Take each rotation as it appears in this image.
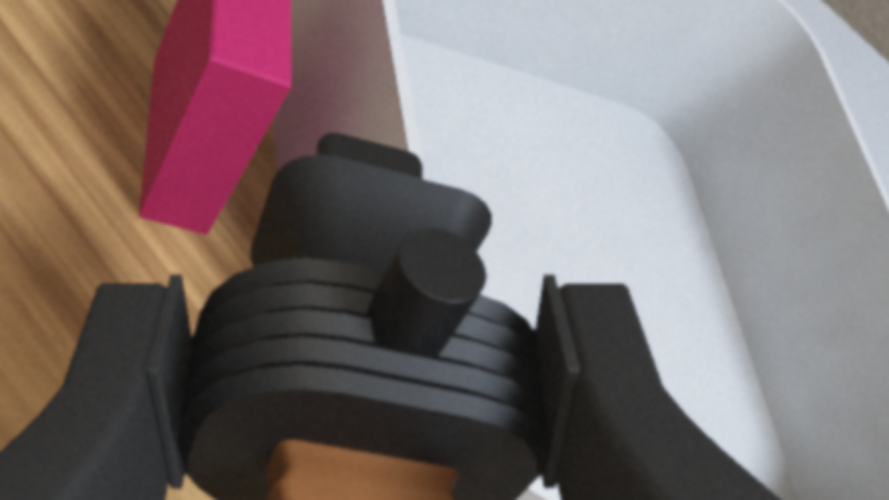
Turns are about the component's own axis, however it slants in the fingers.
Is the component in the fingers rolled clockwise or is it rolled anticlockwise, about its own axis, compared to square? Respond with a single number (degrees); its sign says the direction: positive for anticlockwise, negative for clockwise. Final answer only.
-17
